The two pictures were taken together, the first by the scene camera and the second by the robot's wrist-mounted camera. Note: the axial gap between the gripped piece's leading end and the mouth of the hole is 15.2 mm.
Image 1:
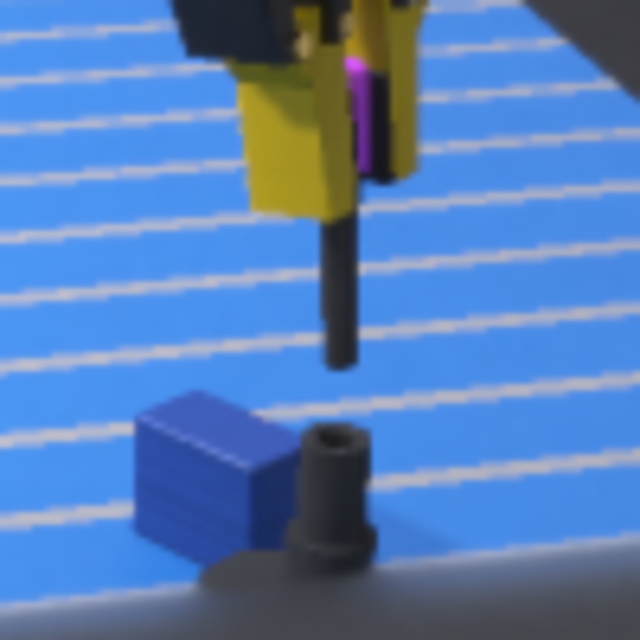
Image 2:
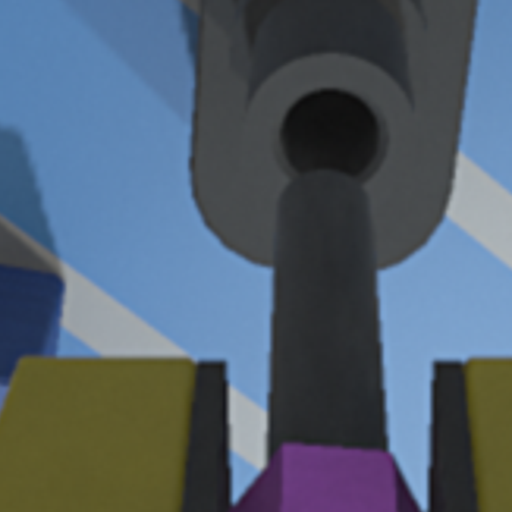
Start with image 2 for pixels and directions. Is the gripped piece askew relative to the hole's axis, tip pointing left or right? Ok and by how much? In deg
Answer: left, 1 deg

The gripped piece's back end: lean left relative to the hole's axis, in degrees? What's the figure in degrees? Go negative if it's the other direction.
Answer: -1

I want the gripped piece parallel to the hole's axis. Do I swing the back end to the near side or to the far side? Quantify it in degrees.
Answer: near side, 3 deg

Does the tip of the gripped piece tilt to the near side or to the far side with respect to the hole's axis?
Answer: near side
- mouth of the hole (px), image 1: (336, 437)
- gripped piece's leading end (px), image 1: (340, 364)
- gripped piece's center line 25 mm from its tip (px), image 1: (339, 243)
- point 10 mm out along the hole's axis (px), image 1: (338, 390)
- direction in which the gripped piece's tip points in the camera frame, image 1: [0.03, 0.94, 0.34]
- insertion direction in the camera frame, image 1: [-0.02, 0.93, 0.37]
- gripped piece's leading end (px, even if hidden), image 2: (324, 211)
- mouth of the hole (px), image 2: (330, 139)
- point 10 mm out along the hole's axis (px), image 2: (330, 184)
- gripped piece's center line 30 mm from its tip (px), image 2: (327, 429)
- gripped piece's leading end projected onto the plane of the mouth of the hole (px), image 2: (324, 140)
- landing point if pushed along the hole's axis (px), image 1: (336, 436)

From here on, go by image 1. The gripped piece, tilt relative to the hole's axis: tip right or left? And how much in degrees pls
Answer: right, 3 deg

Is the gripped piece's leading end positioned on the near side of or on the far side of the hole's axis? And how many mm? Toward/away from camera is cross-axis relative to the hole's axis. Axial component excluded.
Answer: far side, 0.4 mm
